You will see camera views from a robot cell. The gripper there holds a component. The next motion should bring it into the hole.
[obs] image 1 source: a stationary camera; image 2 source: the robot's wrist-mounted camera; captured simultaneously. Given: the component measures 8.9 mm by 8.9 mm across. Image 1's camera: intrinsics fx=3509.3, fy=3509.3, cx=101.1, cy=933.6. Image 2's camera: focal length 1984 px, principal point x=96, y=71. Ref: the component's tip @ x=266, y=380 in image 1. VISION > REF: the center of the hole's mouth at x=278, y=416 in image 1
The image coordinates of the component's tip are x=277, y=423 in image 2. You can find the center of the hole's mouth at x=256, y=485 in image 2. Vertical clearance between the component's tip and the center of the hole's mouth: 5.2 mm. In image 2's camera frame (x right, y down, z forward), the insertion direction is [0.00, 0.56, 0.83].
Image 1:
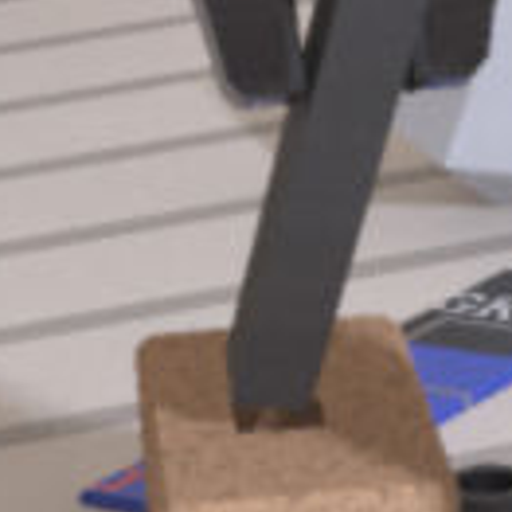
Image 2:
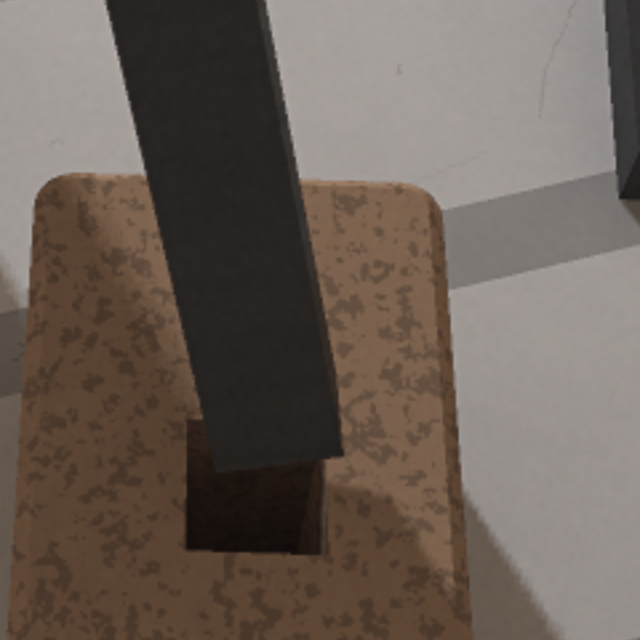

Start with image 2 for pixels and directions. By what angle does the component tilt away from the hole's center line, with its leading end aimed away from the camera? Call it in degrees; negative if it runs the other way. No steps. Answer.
-23.6
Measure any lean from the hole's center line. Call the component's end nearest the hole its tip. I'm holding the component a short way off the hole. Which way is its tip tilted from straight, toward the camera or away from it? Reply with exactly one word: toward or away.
toward
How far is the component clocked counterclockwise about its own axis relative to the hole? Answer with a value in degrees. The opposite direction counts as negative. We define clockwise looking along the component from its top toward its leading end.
2.1
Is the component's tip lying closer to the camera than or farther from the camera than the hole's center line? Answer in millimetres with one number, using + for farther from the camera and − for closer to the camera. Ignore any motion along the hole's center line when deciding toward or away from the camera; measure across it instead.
2.8
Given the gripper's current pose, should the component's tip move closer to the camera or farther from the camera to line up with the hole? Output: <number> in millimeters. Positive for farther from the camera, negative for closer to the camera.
-2.8
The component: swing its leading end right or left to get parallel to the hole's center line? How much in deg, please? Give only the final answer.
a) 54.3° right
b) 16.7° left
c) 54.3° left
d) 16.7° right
b
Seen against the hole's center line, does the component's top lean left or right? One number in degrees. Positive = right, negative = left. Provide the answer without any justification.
-16.7
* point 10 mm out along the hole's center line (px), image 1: x=272, y=331
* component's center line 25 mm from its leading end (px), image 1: x=312, y=211
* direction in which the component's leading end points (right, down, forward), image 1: [-0.16, 0.60, 0.78]
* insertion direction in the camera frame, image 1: [0.08, 0.88, 0.46]
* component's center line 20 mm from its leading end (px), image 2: x=228, y=192
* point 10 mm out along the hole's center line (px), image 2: x=265, y=428
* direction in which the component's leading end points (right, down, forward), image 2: [0.21, 0.85, 0.48]
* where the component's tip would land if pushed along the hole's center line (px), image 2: x=272, y=452
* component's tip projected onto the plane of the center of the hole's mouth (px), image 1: x=269, y=424
